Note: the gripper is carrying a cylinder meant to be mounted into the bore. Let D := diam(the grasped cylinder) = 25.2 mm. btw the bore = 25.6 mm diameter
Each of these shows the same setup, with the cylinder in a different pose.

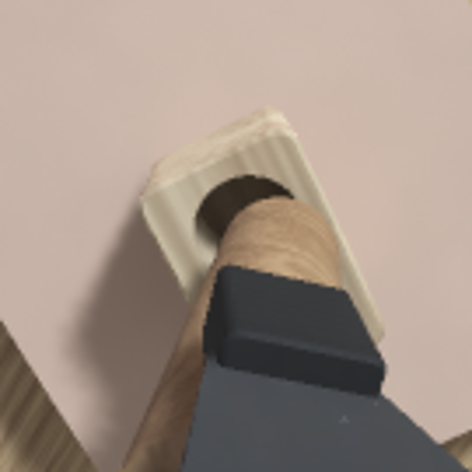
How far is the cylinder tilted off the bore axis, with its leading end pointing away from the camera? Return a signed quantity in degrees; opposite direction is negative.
2
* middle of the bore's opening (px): x=249, y=230
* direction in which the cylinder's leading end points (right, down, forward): [0.15, -0.38, 0.91]

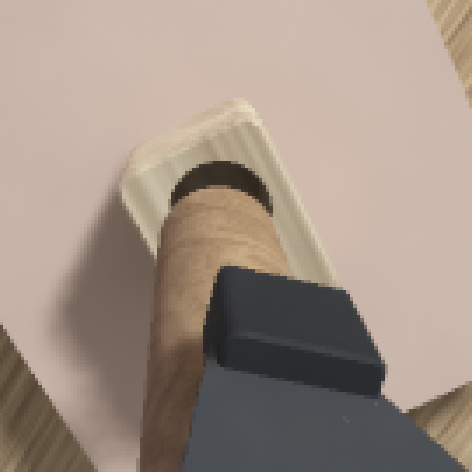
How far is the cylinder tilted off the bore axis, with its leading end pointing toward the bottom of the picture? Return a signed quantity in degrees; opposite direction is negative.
0
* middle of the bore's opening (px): x=220, y=211
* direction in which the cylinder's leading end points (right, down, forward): [-0.01, -0.41, 0.91]

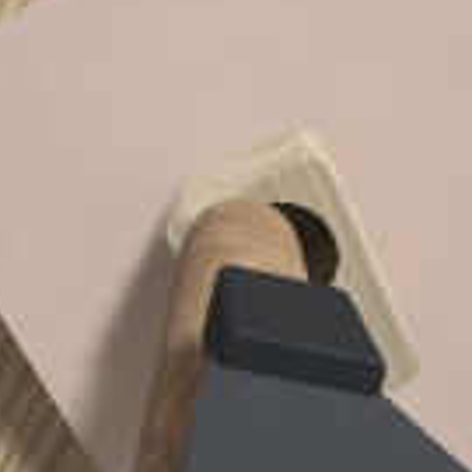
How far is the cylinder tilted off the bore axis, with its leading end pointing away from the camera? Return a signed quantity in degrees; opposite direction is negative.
1
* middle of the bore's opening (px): x=280, y=259
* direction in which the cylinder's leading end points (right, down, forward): [0.05, -0.38, 0.92]

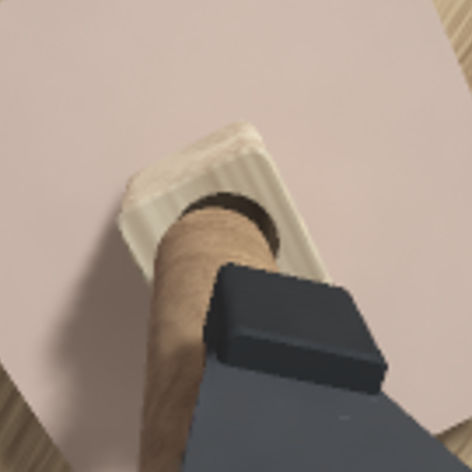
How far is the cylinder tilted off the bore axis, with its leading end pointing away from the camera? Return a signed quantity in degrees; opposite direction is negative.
3
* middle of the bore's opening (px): x=224, y=245
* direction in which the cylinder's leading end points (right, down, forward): [-0.02, -0.36, 0.93]

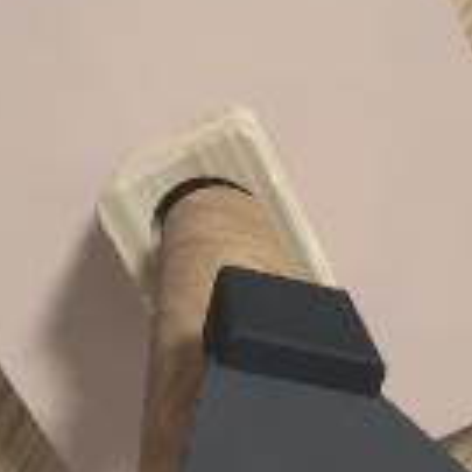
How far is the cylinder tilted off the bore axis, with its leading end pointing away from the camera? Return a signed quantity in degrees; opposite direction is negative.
1
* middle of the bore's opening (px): x=208, y=232
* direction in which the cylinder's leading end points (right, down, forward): [-0.01, -0.41, 0.91]

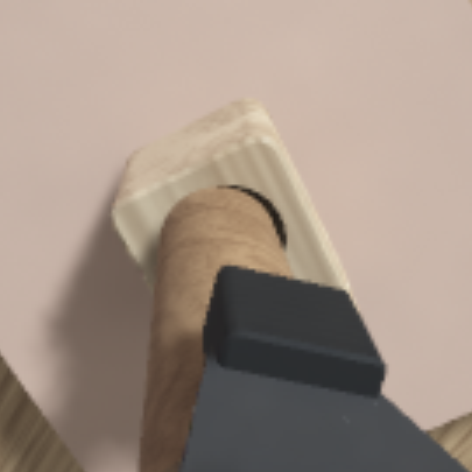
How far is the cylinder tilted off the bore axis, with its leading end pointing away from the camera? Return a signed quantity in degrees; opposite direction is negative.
5
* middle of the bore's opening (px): x=227, y=241
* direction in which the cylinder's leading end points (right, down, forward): [-0.01, -0.41, 0.91]

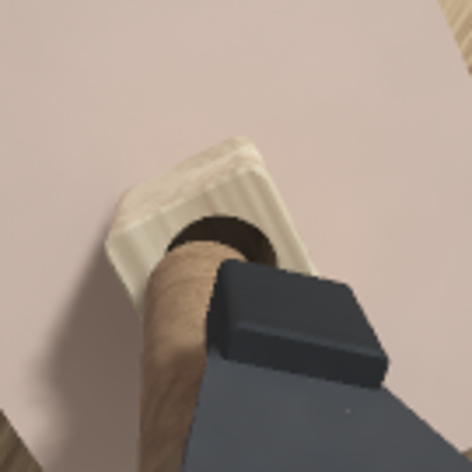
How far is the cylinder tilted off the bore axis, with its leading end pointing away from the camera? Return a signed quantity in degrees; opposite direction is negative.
7
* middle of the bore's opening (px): x=220, y=271
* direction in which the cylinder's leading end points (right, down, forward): [-0.04, -0.29, 0.96]

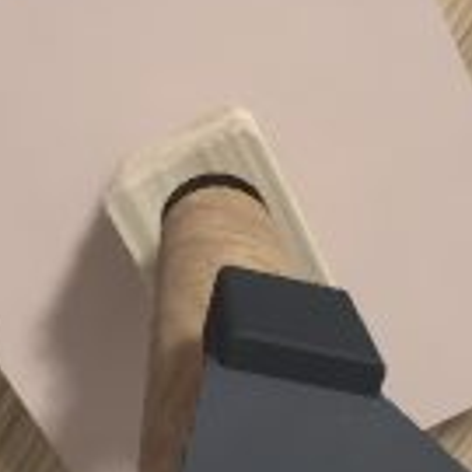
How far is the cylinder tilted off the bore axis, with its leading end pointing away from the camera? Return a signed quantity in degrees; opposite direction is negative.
0
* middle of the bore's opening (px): x=215, y=227
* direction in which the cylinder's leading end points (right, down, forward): [-0.01, -0.41, 0.91]
